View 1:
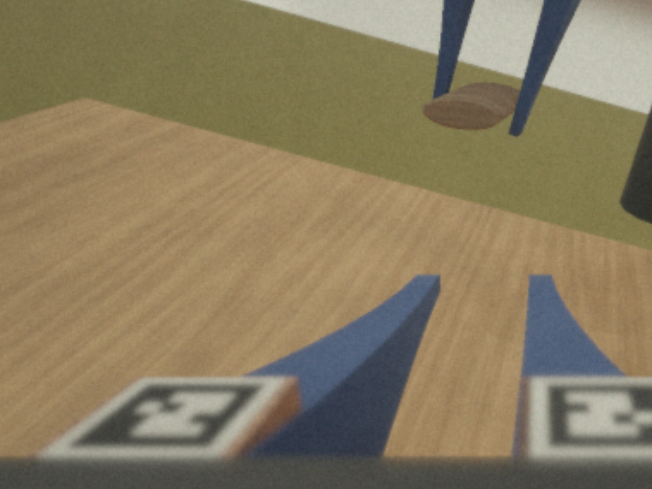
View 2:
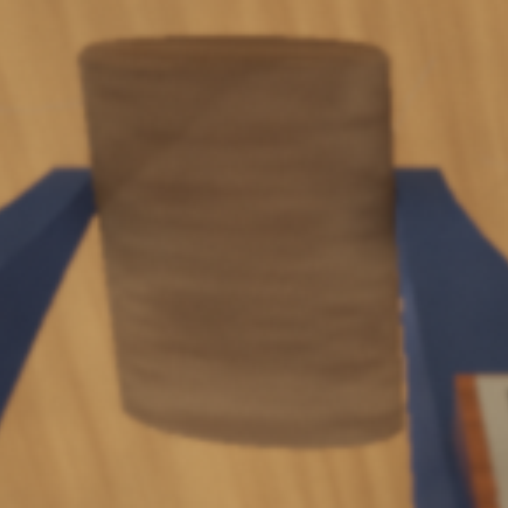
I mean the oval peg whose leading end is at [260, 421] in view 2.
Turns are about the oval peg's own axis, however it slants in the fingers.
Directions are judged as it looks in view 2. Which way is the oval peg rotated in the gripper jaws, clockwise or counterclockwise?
Clockwise
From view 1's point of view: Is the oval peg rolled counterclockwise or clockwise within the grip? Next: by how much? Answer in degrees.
Counterclockwise, 14.1°
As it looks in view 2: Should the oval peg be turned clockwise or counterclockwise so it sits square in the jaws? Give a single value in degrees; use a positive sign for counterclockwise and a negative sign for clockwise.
14.1
